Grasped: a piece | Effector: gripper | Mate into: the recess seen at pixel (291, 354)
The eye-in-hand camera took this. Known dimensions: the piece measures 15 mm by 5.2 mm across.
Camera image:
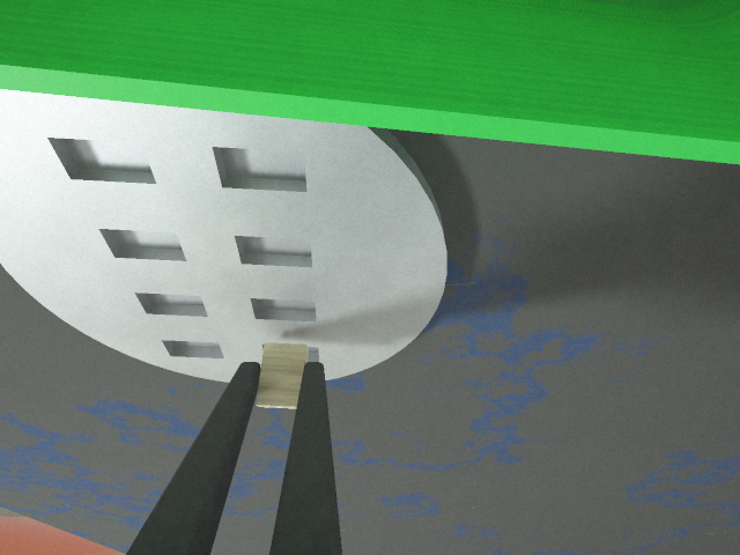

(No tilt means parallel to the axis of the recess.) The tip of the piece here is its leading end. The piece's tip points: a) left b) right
a
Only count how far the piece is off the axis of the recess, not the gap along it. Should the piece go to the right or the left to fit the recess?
It should go to the right.
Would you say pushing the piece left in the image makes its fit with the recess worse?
Yes
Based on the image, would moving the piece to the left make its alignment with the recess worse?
Yes
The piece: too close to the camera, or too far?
Too close
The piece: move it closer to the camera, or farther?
Farther
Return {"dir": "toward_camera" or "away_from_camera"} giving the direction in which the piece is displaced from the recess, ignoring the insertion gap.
{"dir": "toward_camera"}
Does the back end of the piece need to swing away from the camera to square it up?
No
